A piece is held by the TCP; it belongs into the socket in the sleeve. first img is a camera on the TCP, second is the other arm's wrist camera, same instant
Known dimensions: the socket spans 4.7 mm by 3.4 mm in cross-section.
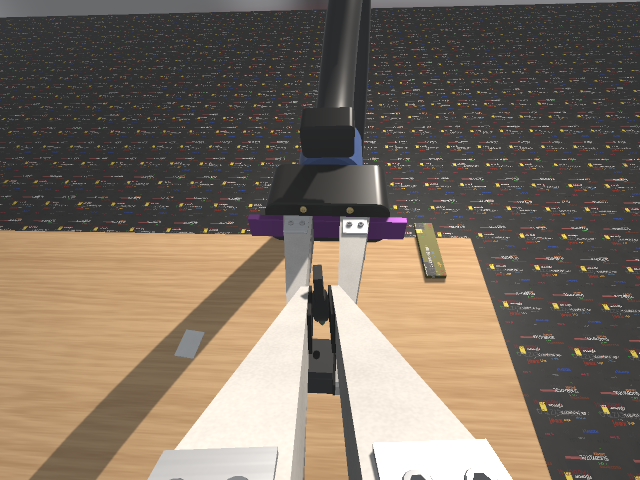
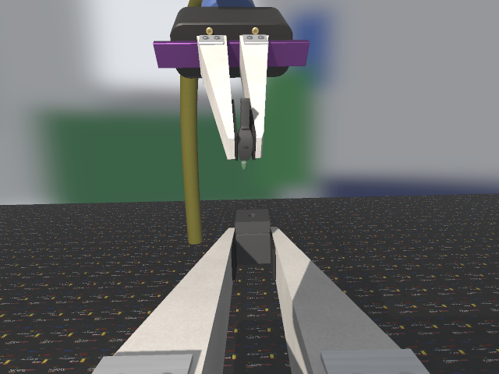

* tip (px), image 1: (322, 323)
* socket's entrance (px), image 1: (316, 354)
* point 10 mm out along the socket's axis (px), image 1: (315, 344)
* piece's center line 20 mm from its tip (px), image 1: (319, 293)
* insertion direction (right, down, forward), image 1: [0.02, 0.75, 0.67]
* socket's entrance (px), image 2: (252, 215)
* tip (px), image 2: (244, 168)
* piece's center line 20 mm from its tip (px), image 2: (244, 127)
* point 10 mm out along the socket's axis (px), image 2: (251, 196)
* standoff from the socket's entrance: 24.9 mm
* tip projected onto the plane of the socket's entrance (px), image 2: (245, 216)
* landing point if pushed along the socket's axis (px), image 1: (323, 351)

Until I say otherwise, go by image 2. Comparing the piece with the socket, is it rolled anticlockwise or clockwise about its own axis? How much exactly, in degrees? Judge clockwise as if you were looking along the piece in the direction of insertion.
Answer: Can't tell exactly from this view: somewhere between 20° clockwise and 11° anticlockwise. A closer look or another angle would help.

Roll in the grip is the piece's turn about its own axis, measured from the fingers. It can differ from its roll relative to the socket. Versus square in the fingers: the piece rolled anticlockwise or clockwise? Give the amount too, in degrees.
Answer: Hard to tell from this view: somewhere between 18° clockwise and 13° anticlockwise. A closer look or another angle would help.

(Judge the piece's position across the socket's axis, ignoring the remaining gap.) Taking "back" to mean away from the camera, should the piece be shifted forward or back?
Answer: back

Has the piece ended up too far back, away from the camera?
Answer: No

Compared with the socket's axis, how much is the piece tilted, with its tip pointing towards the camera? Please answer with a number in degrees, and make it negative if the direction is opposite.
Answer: -3

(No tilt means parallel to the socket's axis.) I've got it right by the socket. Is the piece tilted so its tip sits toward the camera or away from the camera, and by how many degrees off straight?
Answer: Tip away from the camera, 3°

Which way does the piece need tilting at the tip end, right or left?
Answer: Right

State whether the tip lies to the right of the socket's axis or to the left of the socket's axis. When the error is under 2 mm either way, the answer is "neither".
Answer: left
